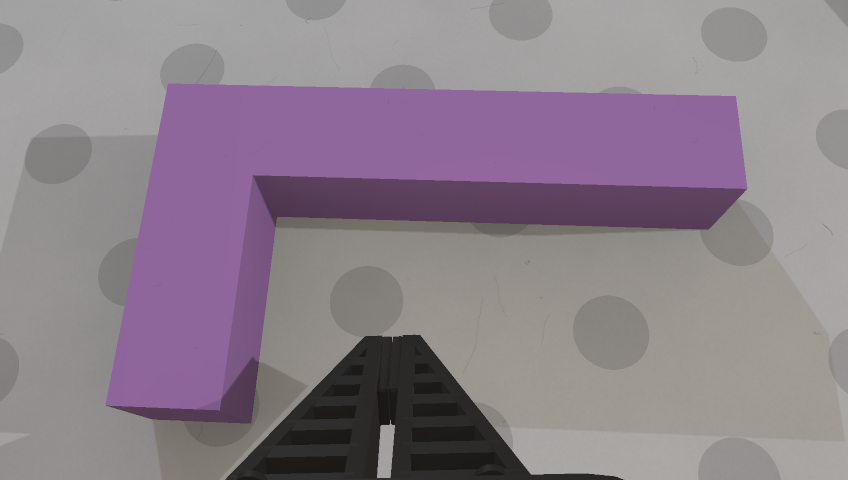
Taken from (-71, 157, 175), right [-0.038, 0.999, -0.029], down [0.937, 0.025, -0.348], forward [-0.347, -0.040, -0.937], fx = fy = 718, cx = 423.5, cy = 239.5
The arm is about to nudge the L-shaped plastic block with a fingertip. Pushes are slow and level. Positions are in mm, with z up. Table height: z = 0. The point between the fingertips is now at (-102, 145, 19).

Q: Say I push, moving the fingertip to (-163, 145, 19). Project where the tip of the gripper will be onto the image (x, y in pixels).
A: (409, 112)

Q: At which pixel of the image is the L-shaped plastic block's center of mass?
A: (380, 196)

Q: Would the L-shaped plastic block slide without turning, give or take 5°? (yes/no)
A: no
